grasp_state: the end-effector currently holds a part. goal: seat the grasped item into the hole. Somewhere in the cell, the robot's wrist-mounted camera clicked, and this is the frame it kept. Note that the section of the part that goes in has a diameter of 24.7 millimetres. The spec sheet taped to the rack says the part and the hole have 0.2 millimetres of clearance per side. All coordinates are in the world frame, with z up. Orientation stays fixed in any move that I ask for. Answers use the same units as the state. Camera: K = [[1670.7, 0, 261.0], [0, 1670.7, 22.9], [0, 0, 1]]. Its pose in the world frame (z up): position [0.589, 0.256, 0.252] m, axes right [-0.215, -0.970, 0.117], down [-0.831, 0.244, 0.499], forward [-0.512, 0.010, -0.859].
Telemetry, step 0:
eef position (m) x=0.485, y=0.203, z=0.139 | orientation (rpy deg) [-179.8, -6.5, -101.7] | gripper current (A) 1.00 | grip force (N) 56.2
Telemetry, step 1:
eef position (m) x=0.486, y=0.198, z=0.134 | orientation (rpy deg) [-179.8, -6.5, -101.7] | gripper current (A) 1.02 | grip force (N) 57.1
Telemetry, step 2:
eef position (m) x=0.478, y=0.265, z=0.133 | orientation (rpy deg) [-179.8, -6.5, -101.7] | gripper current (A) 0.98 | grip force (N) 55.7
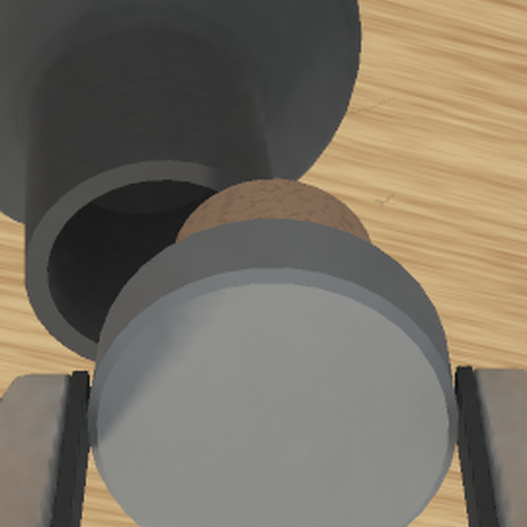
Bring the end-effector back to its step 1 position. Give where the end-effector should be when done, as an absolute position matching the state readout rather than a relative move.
x=0.486, y=0.198, z=0.134

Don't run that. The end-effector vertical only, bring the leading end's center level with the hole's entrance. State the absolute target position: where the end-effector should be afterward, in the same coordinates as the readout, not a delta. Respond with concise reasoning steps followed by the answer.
Now at x=0.478, y=0.265, z=0.133
Move by x=0.000, y=0.000, z=-0.008
x: 0.478 + 0.000 = 0.478
y: 0.265 + 0.000 = 0.265
z: 0.133 - 0.008 = 0.125
Final answer: x=0.478, y=0.265, z=0.125
